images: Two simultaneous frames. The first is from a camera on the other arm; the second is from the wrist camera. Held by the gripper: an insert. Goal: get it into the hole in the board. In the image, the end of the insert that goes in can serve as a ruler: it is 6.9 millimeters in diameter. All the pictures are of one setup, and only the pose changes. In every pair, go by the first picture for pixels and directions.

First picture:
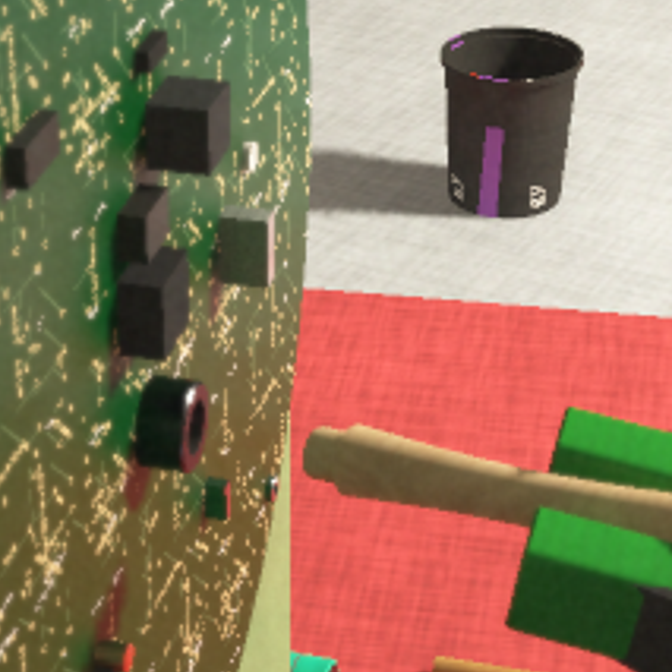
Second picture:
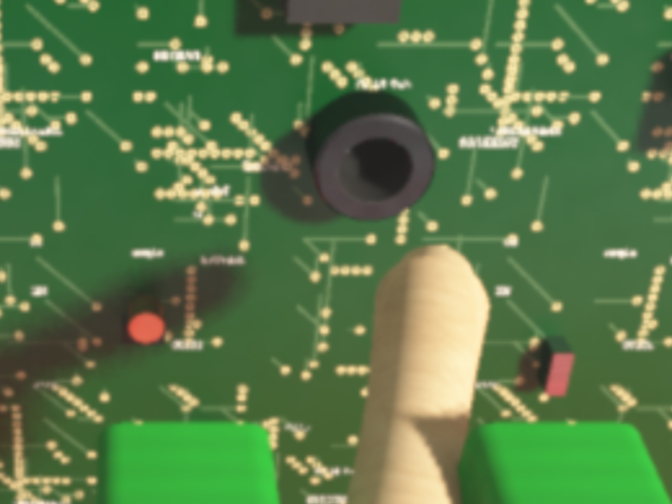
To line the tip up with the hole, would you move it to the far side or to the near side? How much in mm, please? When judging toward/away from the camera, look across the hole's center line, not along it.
3.8 mm to the near side
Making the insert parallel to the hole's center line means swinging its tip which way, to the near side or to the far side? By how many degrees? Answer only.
19° to the near side
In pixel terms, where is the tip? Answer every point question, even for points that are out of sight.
x=315, y=452
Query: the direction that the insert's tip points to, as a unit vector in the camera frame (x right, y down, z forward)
[-0.80, -0.16, 0.58]

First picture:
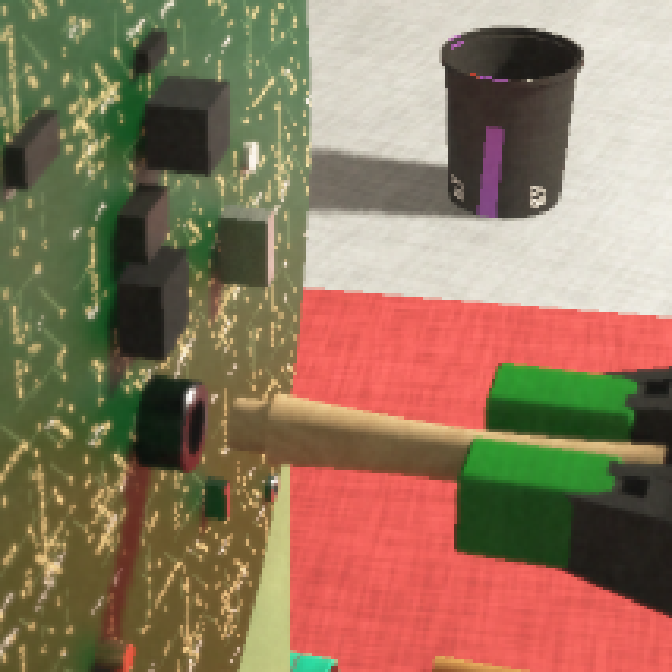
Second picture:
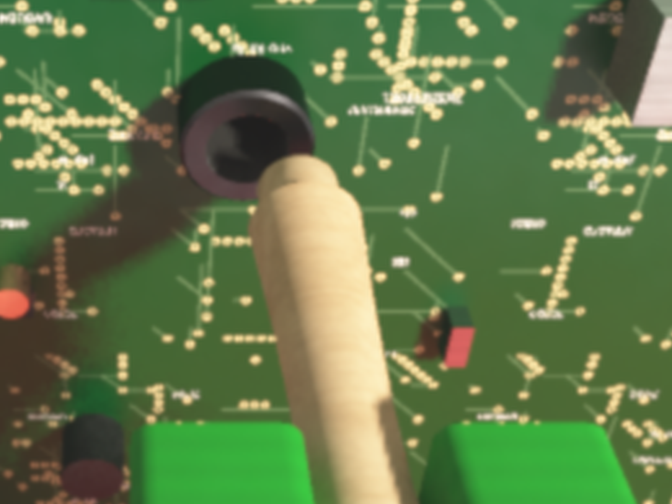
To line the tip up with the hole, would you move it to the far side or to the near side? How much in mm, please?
4.0 mm to the near side
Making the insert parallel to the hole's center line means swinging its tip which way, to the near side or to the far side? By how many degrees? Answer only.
0°
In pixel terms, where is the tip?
x=233, y=423
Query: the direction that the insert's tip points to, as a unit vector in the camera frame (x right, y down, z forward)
[-0.95, -0.13, 0.29]

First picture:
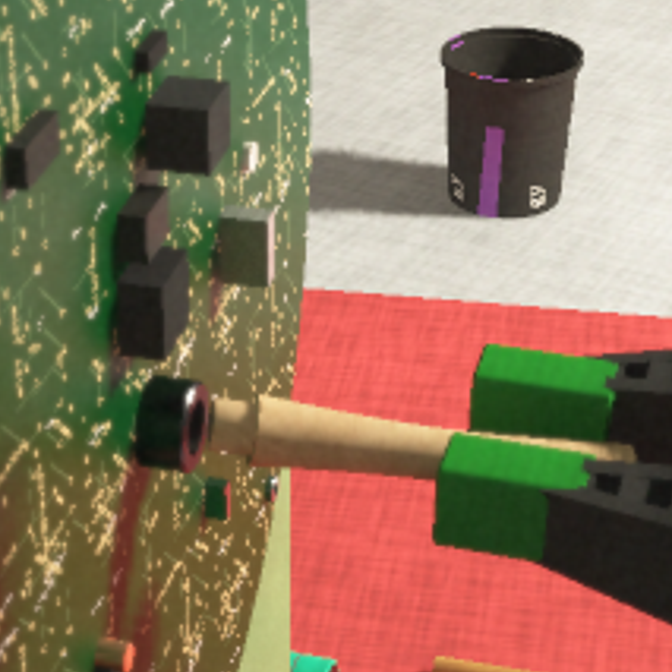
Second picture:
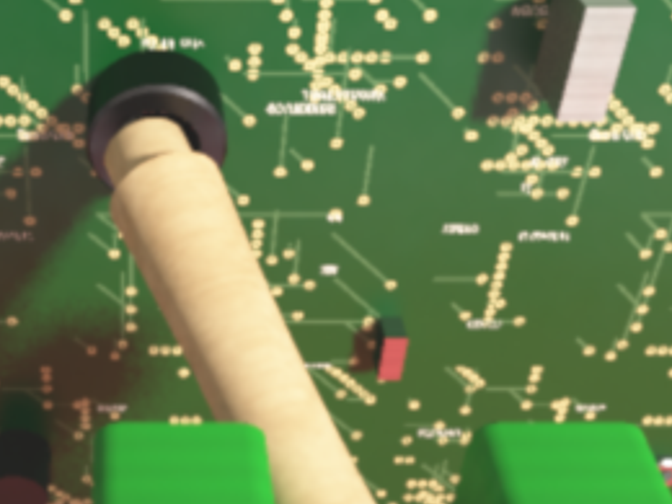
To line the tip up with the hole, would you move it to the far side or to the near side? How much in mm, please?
2.0 mm to the far side
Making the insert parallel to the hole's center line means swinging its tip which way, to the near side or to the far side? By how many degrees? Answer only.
22° to the far side
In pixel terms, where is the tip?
x=210, y=424
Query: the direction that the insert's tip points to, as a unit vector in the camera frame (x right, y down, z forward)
[-0.99, -0.14, -0.08]
